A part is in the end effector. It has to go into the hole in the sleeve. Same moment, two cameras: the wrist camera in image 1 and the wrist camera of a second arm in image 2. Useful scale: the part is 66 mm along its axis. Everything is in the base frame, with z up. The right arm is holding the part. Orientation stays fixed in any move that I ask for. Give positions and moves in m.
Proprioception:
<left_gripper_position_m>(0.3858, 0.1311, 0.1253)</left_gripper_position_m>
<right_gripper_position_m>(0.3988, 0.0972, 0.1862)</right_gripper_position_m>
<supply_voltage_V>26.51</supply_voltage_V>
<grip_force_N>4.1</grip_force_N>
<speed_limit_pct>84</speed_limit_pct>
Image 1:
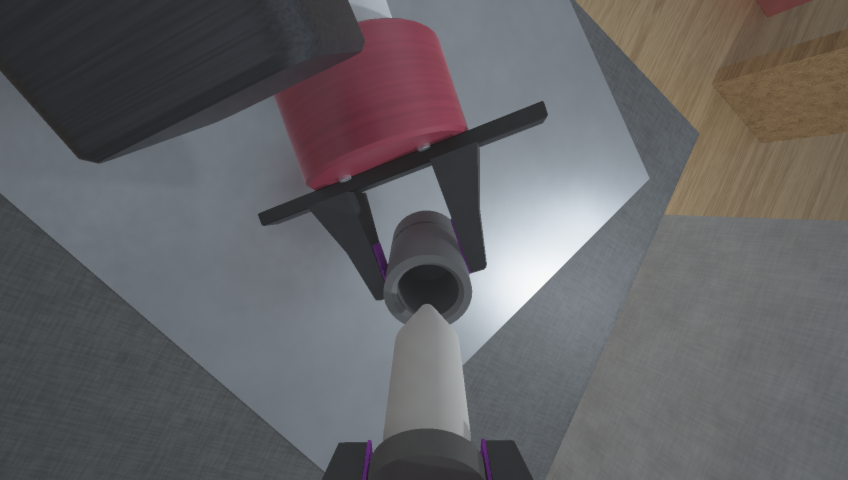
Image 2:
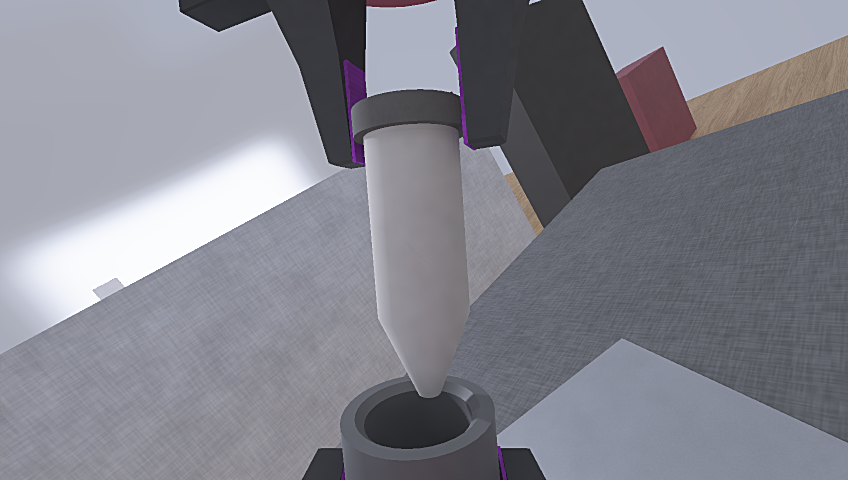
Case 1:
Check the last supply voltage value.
26.51 V

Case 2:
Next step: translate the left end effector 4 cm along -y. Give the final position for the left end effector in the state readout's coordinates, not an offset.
(0.3858, 0.0911, 0.1253)
